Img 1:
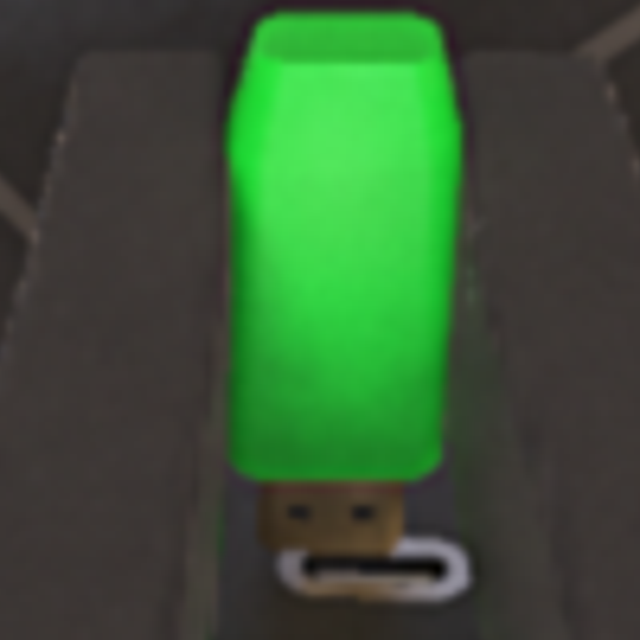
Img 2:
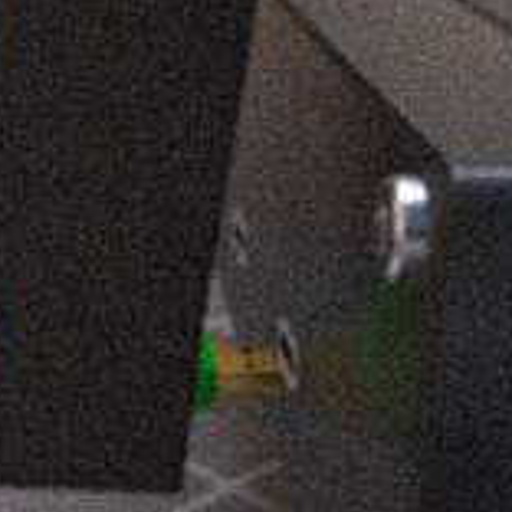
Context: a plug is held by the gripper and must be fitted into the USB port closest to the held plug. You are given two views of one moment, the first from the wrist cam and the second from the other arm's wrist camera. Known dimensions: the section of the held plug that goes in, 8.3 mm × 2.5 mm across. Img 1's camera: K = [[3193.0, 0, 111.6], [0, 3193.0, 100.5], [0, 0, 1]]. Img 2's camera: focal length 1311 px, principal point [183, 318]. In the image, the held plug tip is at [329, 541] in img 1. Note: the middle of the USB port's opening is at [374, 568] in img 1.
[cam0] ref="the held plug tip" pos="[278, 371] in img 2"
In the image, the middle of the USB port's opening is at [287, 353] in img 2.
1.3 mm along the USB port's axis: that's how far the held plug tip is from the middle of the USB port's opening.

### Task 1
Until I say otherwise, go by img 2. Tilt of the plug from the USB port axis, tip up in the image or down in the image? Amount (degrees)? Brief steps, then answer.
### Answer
Tip at [278, 371]
10 mm back along its center line: [179, 366]
If it were straight, that would be at [179, 373]
The difference has a component of 6.8 px up in the image
At about 10.13 px/mm, that's 6.8 / 10.13 = 0.7 mm
Its tail end leans asin(0.7 / 10) = 4° that way, so its tip points down in the image
So: down, 4 degrees
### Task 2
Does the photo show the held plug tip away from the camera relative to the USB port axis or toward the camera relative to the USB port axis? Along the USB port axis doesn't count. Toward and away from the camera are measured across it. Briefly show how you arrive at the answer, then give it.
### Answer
Img 2: tip at [278, 371], USB port at [287, 353]
Img 1: tip at [329, 541], USB port at [374, 568]
Let g be the gap along the axis, d the offset away from img 2's camera, and s the offset downward in img 2
s ≈ 1.8 mm
In img 2 it looks 0.9 mm out along the axis: 0.98 g + 0.18 d = 0.9
In img 1 it looks -2.7 mm across the axis (right is positive): 0.89 d - 0.46 s = -2.7
Solving: g = 1.3 mm, d = -2.1 mm
So: toward
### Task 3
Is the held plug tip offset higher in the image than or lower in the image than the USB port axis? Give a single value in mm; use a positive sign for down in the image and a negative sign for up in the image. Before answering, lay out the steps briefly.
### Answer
Tip at [278, 371], USB port at [287, 353]
Gap along the axis ≈ 1.3 mm
Pushed straight in, it lands at [291, 371]
Its miss has a component of 18.2 px down in the image
Scale that way ≈ 9.95 px/mm
Offset = 18.2 / 9.95 = 1.8 mm
So: 1.8
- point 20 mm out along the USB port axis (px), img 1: [384, 280]
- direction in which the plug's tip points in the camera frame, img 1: [0.01, 0.81, 0.58]
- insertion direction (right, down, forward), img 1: [0.02, 0.85, 0.52]
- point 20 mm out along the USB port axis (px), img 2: [89, 355]
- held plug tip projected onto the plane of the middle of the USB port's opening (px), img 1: [328, 558]
